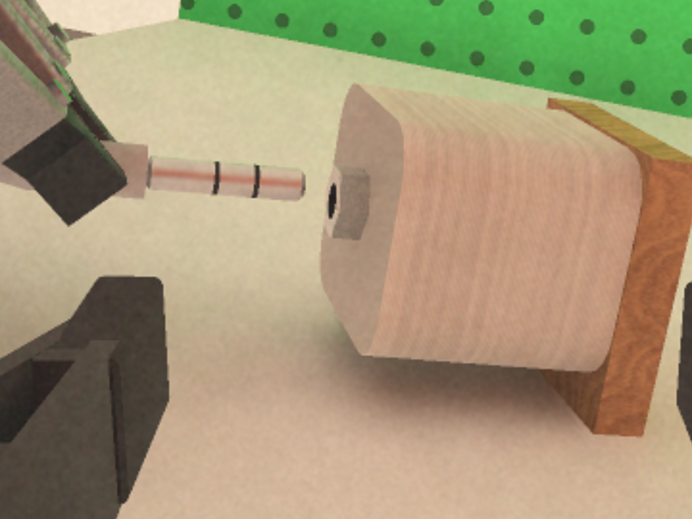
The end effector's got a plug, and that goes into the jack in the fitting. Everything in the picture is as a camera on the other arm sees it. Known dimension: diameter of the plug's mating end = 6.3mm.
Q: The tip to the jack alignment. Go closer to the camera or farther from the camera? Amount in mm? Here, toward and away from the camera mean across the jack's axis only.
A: Farther, 0.6 mm
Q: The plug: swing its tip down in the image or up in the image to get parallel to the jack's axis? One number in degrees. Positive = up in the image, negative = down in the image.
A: -1.3
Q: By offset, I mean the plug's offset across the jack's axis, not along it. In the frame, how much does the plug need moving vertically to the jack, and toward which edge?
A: 2.4 mm, toward the bottom edge
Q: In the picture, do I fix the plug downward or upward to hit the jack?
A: Fix it downward in the picture.
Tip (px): (303, 185)
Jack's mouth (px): (332, 201)
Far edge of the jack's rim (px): (328, 200)
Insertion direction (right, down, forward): [0.96, 0.10, 0.28]
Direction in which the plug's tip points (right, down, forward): [0.96, 0.07, 0.27]
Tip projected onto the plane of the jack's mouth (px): (334, 189)
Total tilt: 1.4 deg
